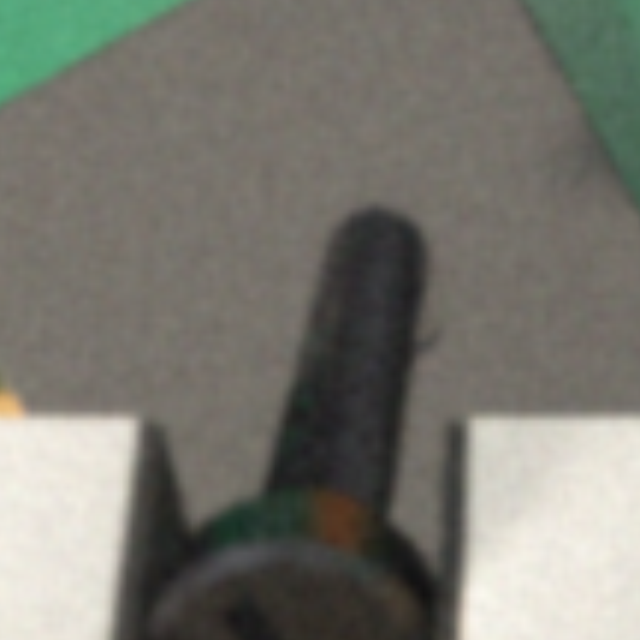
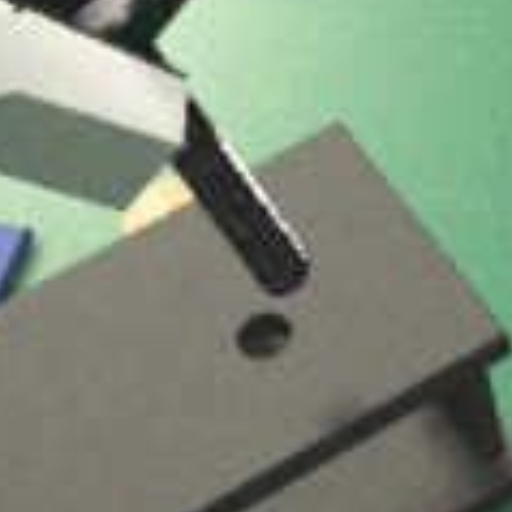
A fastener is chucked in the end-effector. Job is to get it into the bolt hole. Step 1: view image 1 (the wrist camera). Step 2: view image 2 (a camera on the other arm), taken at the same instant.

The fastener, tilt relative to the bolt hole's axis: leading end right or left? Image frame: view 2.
right
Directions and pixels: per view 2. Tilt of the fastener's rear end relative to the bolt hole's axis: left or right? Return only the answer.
left
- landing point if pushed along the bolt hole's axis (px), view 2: (302, 324)
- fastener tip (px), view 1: (378, 253)
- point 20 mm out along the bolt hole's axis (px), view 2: (226, 225)
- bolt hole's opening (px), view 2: (264, 335)
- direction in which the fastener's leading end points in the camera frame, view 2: [0.37, 0.62, 0.69]
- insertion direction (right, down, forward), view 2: [0.11, 0.62, 0.78]
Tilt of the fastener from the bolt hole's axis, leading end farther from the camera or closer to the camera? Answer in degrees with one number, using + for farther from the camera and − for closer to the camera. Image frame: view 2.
-8
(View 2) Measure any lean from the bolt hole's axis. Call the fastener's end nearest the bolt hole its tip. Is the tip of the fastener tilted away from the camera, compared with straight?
No
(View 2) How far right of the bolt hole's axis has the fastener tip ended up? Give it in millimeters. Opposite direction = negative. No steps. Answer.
4
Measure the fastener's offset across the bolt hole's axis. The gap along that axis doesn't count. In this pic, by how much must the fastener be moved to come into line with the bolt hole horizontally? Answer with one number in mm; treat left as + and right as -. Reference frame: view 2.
+4 mm
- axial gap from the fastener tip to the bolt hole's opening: 9 mm
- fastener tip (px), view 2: (287, 276)
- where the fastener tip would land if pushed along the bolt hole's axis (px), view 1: (379, 236)
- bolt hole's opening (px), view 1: (396, 307)
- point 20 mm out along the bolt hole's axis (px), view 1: (396, 361)
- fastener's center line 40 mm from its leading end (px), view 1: (300, 628)
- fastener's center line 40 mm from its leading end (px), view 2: (106, 27)
